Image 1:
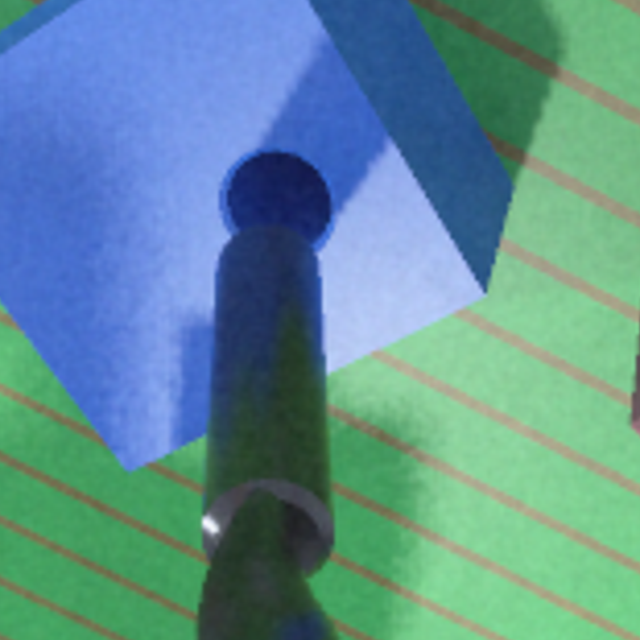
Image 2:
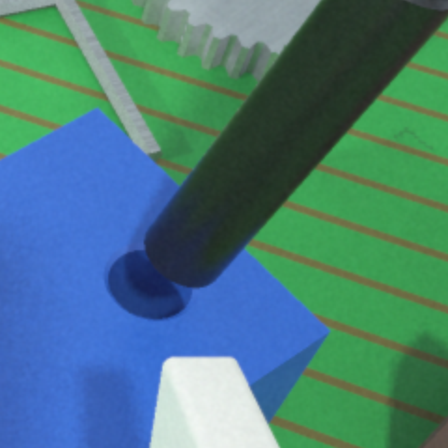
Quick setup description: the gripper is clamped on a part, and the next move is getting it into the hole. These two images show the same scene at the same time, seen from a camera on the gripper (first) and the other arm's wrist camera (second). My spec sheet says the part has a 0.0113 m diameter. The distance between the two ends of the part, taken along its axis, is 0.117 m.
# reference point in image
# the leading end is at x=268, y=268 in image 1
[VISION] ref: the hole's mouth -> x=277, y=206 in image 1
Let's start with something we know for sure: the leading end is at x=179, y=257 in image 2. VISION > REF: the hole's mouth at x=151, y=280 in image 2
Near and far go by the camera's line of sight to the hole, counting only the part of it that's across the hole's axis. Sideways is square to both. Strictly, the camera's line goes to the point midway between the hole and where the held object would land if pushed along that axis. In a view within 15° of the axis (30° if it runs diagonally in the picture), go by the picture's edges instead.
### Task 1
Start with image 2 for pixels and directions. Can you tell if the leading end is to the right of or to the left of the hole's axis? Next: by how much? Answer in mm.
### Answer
2.3 mm right

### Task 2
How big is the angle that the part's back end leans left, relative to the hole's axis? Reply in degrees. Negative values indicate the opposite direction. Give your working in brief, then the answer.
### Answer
Leading end at x=179, y=257
30 mm back along its center line: x=300, y=109
If it were straight, that would be at x=245, y=104
The difference has a component of 53.4 px right
At about 9.05 px/mm, that's 53.4 / 9.05 = 5.9 mm
Its back end leans asin(5.9 / 30) = 11° that way, so its leading end points left
Answer: -11
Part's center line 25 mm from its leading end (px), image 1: x=268, y=382
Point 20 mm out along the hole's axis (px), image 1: x=236, y=283
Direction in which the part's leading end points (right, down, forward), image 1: [0.00, -0.62, 0.79]
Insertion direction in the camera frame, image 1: [0.22, -0.60, 0.77]
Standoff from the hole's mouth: 9.8 mm
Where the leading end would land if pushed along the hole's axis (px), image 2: x=162, y=297
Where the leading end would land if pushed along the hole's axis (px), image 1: x=287, y=231

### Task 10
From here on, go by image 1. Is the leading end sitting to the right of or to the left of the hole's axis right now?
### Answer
Right

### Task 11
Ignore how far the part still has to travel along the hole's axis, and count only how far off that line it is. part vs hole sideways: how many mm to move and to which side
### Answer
2.2 mm, left
